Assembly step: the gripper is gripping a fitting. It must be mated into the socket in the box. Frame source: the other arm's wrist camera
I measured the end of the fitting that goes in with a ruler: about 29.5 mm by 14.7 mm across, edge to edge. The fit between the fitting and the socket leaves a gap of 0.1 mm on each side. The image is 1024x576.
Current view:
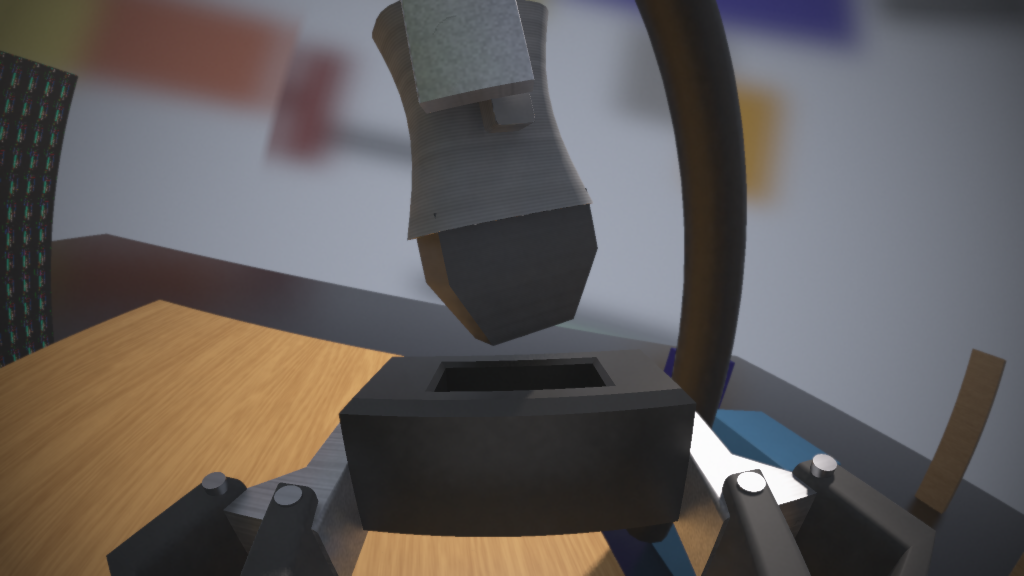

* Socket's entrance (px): (519, 373)
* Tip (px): (524, 329)
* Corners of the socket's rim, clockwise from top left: (445, 363), (592, 358), (608, 384), (431, 389)
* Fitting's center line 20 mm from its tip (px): (503, 224)
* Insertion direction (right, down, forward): [0.03, 0.99, 0.13]
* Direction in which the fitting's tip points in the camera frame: [0.20, 0.97, 0.14]
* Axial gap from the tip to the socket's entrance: 7.3 mm
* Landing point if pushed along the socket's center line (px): (525, 365)
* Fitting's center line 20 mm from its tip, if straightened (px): (521, 222)
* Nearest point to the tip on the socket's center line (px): (518, 335)
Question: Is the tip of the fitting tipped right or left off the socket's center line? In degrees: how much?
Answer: 10° right
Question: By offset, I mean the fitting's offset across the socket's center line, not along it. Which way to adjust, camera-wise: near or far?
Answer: Near.
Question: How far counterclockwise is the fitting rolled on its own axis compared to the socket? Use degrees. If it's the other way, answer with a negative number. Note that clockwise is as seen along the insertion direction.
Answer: 27
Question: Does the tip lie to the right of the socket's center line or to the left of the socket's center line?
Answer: Right
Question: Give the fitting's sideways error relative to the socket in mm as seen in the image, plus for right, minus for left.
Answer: +1.1 mm
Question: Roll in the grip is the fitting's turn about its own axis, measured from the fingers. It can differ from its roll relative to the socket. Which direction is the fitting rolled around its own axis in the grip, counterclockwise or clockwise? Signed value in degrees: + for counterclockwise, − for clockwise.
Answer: 27
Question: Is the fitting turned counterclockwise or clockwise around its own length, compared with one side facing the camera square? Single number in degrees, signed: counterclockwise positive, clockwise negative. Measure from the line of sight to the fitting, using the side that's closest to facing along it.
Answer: 26
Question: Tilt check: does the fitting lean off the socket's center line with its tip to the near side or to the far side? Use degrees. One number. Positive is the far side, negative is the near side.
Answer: 1
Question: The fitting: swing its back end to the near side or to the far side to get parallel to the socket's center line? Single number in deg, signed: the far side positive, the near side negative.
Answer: 1
